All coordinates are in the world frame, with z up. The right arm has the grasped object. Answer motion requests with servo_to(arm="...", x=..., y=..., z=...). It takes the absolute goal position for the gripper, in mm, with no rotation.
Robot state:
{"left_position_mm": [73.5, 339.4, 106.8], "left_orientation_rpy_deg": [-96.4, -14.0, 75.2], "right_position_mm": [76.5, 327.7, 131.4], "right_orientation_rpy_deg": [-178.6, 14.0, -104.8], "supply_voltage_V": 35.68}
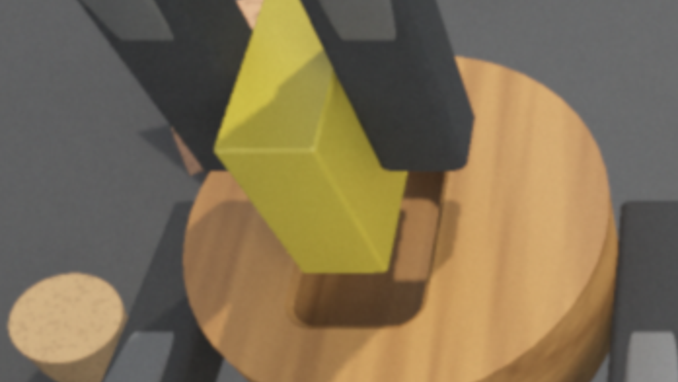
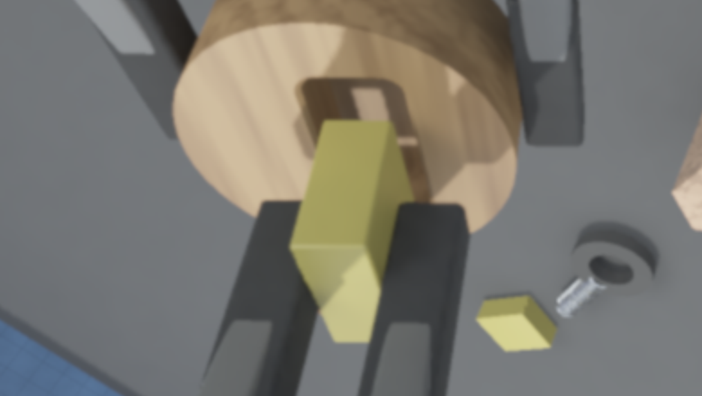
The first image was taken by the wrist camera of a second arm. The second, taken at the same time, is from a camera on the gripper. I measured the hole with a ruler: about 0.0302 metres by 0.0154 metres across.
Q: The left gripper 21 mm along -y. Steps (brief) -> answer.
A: Now at [73.5, 339.4, 106.8]
Move by [0.0, -21.0, 0.0]
x: 73.5 + 0.0 = 73.5
y: 339.4 - 21.0 = 318.4
z: 106.8 + 0.0 = 106.8
Final answer: servo_to(arm="left", x=73.5, y=318.4, z=106.8)
